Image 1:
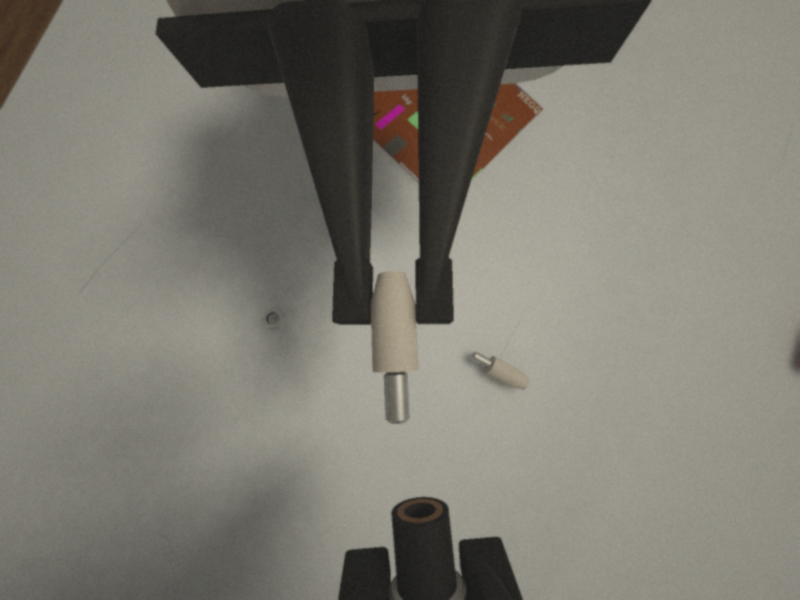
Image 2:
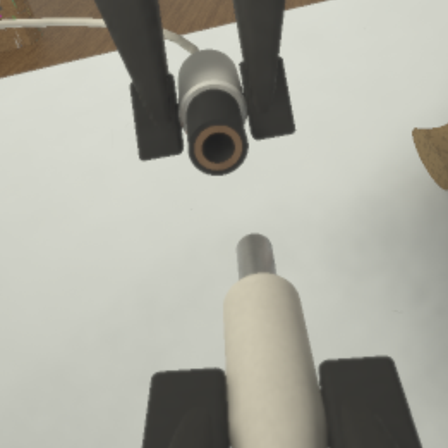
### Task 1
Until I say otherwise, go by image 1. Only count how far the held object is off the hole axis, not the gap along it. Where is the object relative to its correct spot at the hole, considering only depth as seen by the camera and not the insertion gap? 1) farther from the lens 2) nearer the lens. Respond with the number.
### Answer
1
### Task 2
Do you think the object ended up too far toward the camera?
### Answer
No
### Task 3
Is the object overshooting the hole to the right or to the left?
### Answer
left
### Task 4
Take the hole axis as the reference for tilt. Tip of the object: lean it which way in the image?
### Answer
Right
